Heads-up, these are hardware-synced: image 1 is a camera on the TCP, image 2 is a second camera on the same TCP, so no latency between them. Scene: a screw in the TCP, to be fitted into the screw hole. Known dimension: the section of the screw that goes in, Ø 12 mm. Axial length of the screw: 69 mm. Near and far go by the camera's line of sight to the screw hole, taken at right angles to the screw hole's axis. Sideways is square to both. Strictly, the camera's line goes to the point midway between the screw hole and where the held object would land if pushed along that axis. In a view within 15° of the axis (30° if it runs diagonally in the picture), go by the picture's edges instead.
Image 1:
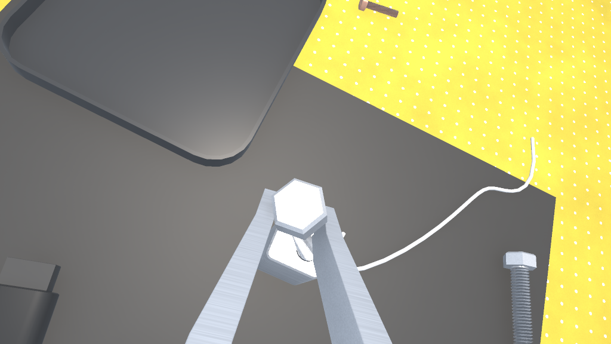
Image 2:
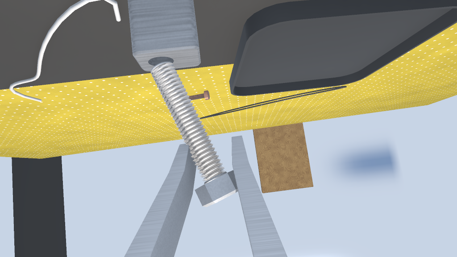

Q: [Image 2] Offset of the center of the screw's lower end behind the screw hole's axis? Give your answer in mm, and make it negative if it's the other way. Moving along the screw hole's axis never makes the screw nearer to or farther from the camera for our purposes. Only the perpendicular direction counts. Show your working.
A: Image 2: tip at (161, 67), screw hole at (161, 61)
Image 1: tip at (309, 249), screw hole at (307, 249)
Let g be the gap along the axis, d the offset away from image 2's camera, and s the offset to the right in image 2
s ≈ -0.1 mm
In image 2 it looks 2.9 mm out along the axis: 0.93 g + 0.37 d = 2.9
In image 1 it looks 0.5 mm out along the axis: 0.31 g + 0.82 d - 0.48 s = 0.5
Solving: g = 3.4 mm, d = -0.7 mm
Answer: -0.7

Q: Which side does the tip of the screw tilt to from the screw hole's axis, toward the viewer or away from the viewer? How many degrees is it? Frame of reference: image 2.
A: away, 6 degrees
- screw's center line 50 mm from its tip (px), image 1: (302, 220)
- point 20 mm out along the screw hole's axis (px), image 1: (319, 242)
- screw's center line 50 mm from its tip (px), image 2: (206, 159)
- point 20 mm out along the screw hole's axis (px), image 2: (165, 101)
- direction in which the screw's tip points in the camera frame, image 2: [-0.45, -0.88, 0.16]
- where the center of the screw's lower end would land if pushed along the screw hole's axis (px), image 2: (160, 61)
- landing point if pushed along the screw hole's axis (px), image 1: (307, 250)

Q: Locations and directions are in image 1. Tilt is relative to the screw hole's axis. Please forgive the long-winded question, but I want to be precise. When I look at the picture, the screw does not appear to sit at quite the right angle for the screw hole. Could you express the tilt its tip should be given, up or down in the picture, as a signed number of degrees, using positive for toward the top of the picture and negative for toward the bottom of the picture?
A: +13°
